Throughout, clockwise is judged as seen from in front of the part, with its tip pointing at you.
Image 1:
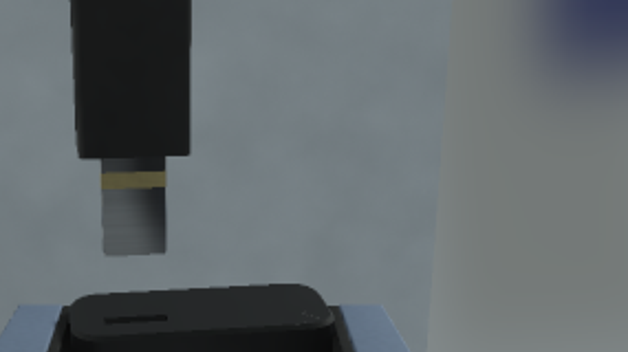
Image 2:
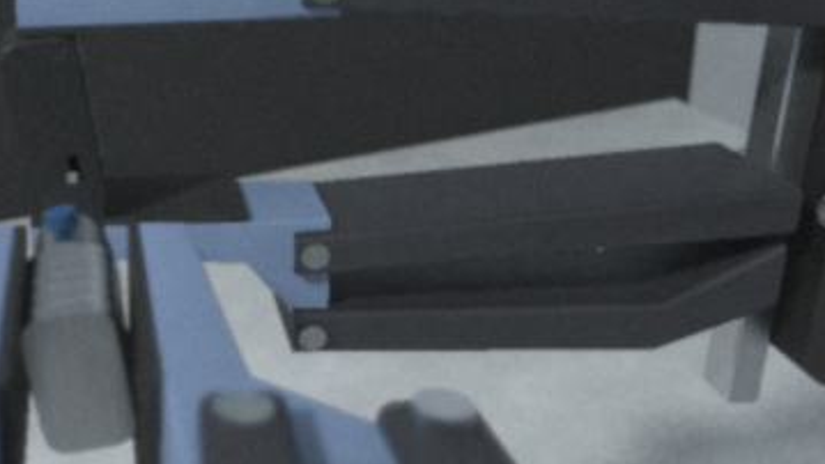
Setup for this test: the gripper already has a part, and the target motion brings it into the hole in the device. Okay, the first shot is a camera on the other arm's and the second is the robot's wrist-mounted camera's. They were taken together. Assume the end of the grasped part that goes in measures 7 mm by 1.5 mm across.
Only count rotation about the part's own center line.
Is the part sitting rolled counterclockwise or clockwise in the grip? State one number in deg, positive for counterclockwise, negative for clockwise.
-11
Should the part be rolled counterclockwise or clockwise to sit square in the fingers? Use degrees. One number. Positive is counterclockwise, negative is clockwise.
11
